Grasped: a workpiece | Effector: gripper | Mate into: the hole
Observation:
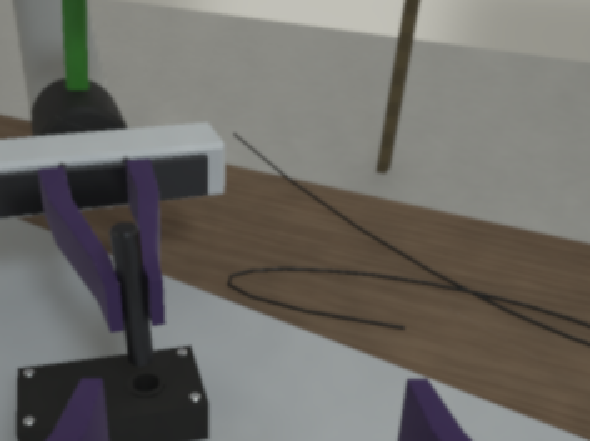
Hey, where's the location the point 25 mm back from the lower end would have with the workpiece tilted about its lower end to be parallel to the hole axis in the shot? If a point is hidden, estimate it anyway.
[137, 315]

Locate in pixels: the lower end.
[141, 360]

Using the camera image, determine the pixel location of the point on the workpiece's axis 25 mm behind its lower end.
[135, 315]

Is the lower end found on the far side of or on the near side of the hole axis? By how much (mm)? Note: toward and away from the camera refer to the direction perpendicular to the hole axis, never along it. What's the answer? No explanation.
Far side, 1.3 mm

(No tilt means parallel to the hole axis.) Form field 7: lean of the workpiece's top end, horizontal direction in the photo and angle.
Left, 2°

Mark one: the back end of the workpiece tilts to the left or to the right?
left

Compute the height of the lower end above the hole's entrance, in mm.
12.6 mm

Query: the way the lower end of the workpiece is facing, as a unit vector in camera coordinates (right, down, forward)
[0.02, 0.79, 0.62]

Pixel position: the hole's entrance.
[145, 382]

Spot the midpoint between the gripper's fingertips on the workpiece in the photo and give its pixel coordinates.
[136, 306]

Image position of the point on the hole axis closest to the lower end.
[144, 361]

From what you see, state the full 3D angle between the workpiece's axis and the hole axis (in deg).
2°
